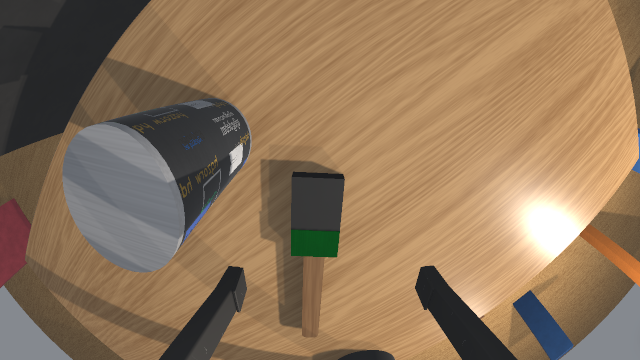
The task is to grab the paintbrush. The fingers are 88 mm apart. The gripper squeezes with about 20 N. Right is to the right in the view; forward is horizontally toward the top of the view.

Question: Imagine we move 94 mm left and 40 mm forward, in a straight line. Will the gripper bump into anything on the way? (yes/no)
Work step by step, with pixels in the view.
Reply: Path of the gripper's tip: [333, 281] to [141, 207]
Height above the table: 98 mm to 98 mm
After 30 mm, a finger hits the can at [147, 271].
Answer: yes

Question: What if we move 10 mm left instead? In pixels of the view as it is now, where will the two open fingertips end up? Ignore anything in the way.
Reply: [226, 277] and [398, 279]

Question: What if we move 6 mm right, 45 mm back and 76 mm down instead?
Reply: [280, 259] and [386, 259]
